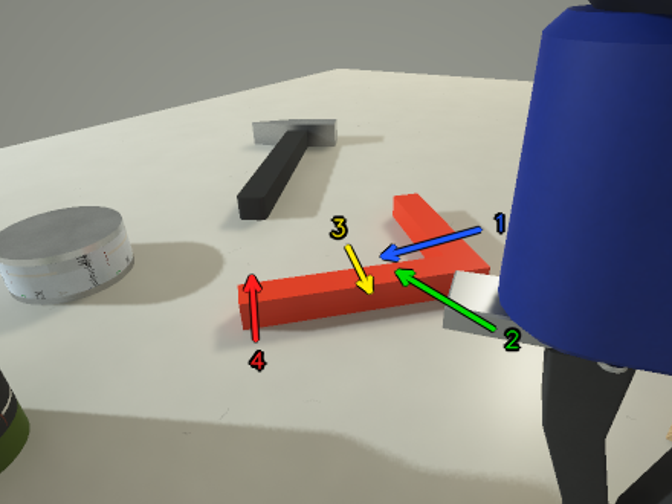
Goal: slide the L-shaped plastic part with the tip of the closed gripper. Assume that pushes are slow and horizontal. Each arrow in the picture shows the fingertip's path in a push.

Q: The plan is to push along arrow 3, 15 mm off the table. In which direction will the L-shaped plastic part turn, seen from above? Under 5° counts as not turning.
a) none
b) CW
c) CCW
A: c
